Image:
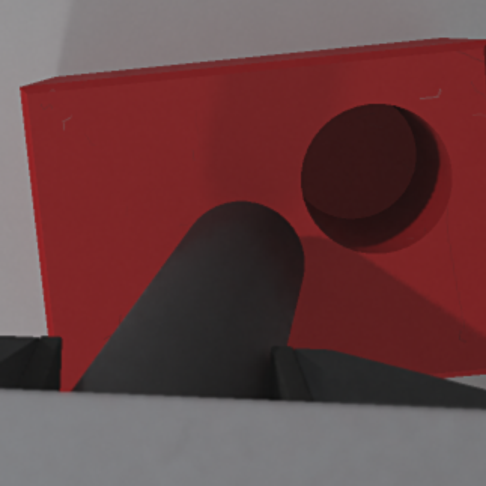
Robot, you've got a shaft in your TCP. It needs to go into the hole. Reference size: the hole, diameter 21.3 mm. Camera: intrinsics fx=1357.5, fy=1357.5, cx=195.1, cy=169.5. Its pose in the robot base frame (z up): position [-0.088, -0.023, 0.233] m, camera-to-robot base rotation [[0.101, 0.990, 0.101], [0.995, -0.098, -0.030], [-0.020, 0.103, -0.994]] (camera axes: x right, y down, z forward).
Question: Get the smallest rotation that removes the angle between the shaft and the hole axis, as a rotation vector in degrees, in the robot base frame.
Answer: [-7, -2, 0]
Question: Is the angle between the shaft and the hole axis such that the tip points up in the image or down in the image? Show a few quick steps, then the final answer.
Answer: Tip at (242, 262)
50 mm back along its center line: (193, 367)
If it were straight, that would be at (249, 348)
The difference has a component of 19.8 px down in the image
At about 9.82 px/mm, that's 19.8 / 9.82 = 2.0 mm
Its tail end leans asin(2.0 / 50) = 2° that way, so its tip points up in the image
Answer: up
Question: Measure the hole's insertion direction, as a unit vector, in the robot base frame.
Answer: [0.00, 0.00, -1.00]
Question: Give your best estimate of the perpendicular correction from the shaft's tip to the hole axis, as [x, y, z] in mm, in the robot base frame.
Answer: [-8.7, 19.9, 0.0]
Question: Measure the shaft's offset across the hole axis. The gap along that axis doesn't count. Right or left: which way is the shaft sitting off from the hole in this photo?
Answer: left
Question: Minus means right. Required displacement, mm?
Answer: -18.9 mm
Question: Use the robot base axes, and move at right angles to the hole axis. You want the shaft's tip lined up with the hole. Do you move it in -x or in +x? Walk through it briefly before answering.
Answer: Move right ≈ 18.9 mm, along [0.10, 0.99, 0.00]
Move down in the image ≈ -10.7 mm, along [0.99, -0.10, 0.00]
x: 18.9 × 0.1 + -10.7 × 0.99 = -8.7 mm
Answer: -x
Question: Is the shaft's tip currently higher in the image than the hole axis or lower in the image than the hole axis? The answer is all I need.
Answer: lower
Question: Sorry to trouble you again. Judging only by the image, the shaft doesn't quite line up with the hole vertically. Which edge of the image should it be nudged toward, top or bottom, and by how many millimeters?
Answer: Top, 10.7 mm
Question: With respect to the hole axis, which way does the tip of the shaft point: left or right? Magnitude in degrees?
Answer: 6 degrees right
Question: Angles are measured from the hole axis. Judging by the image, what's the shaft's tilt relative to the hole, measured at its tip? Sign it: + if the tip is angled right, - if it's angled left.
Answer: 6°
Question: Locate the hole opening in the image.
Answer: (376, 179)
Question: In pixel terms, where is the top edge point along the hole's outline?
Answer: (377, 103)
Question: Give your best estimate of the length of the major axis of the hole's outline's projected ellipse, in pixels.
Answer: 152
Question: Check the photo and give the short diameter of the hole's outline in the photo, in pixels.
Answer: 149
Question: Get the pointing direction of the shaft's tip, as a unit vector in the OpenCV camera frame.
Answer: [0.13, -0.14, 0.98]
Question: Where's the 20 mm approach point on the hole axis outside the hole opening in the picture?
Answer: (394, 196)
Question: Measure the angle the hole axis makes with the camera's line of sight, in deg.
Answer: 9
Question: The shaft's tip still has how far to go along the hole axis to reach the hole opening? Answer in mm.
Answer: Can't tell exactly when looking along the axis: about 4 to 25 mm. A look from the side would help.
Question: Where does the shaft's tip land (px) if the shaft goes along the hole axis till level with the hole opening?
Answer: (241, 254)
